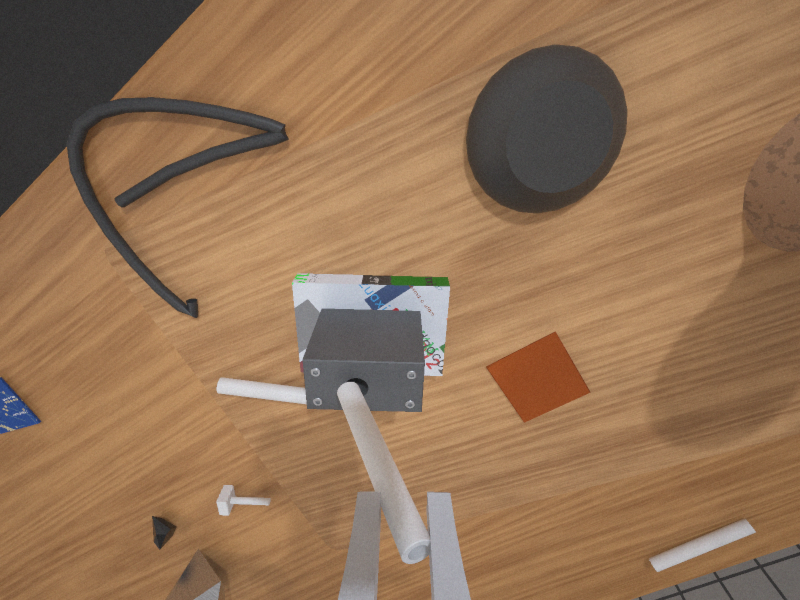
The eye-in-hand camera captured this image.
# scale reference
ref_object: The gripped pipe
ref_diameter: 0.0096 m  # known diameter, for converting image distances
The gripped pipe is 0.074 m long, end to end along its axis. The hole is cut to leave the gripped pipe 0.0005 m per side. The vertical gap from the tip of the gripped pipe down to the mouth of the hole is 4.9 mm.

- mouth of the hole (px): [356, 387]
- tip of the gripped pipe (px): [348, 391]
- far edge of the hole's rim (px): [354, 397]
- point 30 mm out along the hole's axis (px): [348, 438]
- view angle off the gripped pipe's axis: 41°
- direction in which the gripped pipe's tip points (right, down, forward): [-0.35, -0.43, 0.83]
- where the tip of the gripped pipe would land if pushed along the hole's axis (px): [349, 383]
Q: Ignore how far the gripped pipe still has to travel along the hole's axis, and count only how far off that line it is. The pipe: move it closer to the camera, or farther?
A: Farther
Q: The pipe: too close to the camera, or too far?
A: Too close
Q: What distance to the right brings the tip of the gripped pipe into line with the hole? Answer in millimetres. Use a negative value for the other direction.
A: 3
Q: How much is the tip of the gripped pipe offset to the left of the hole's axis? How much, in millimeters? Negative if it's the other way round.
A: 3
